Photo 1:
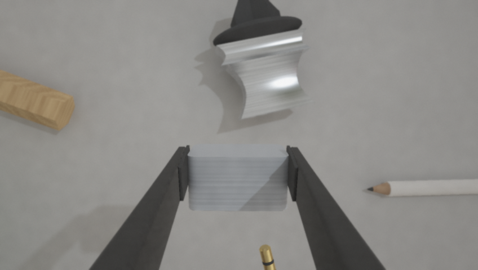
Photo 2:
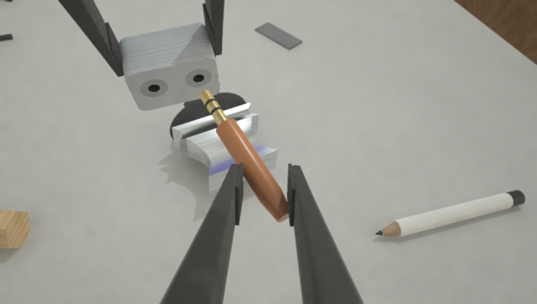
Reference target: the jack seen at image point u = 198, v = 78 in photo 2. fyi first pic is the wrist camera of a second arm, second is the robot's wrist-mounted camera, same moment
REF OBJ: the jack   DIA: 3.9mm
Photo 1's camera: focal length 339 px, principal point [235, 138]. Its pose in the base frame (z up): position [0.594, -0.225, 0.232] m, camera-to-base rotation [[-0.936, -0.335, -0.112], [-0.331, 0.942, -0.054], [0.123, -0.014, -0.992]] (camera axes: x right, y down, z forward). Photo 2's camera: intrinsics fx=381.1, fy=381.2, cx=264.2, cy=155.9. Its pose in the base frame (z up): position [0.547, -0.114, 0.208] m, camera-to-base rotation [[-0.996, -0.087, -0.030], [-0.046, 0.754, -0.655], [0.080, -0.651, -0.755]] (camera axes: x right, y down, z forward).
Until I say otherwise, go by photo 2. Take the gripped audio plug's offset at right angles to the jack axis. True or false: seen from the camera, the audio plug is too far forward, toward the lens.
True
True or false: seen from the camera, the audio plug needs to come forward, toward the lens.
False
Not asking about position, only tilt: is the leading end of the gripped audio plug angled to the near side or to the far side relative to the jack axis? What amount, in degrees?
near side, 1°
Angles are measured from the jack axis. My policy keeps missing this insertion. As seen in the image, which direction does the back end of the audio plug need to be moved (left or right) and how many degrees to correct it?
Left, 14 degrees
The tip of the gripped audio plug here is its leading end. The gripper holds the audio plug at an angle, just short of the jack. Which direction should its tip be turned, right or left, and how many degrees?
Right, 14 degrees
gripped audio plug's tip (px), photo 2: [204, 92]
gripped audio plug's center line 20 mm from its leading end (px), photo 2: [236, 142]
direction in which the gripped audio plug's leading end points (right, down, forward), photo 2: [-0.51, -0.76, 0.40]
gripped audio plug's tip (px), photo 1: [264, 246]
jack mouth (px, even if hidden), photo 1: [262, 201]
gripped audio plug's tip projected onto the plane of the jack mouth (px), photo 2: [196, 64]
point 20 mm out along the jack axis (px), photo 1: [261, 260]
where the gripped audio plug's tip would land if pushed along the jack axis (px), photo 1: [265, 209]
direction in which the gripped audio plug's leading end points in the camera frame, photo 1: [-0.24, -0.95, -0.17]
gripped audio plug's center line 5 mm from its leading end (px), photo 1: [268, 261]
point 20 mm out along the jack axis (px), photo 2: [212, 127]
